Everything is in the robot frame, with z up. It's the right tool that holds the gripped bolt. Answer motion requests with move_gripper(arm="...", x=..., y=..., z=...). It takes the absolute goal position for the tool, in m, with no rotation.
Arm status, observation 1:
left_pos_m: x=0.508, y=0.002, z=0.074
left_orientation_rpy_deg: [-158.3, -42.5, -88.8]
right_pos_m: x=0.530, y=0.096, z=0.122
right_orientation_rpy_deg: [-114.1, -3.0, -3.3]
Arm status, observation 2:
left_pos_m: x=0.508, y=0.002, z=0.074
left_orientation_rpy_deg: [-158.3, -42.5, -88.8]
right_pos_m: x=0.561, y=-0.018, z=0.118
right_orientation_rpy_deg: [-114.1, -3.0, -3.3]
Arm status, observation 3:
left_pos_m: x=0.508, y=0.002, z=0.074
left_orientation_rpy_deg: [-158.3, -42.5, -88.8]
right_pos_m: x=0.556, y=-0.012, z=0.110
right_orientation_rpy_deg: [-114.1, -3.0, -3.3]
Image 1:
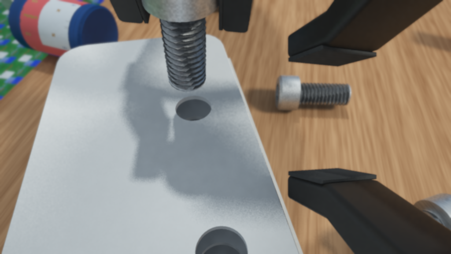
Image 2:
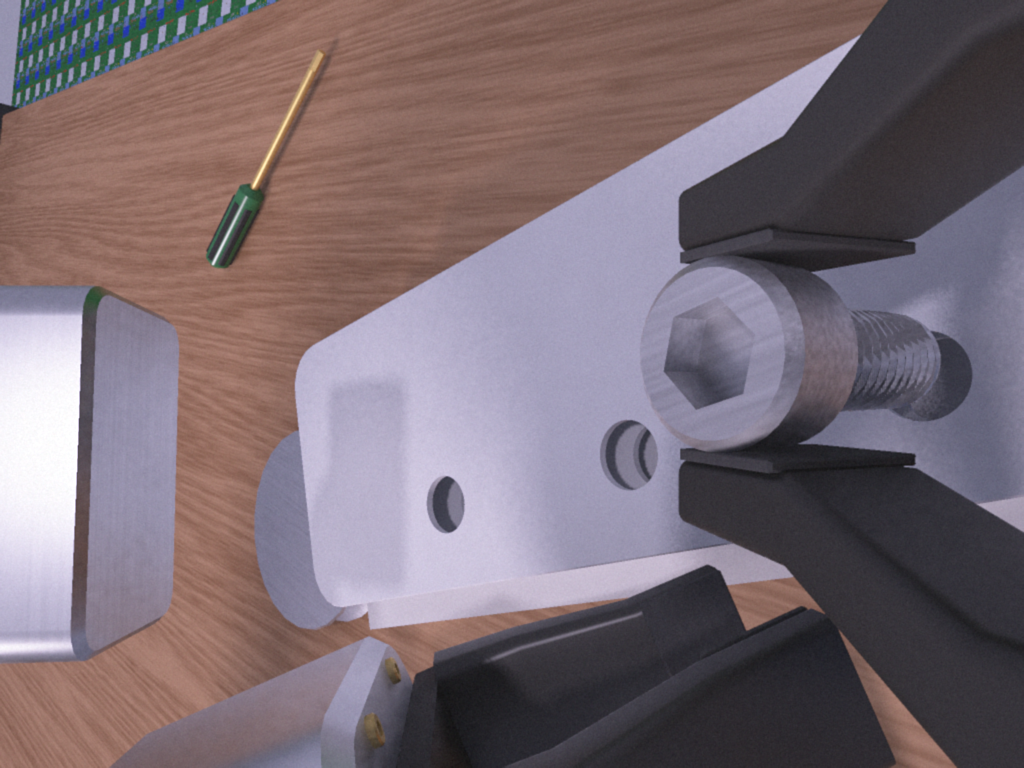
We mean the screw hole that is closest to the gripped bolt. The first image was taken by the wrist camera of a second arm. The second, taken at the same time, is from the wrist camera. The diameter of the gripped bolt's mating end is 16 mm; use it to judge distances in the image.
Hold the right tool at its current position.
move_gripper(arm="right", x=0.556, y=-0.012, z=0.110)
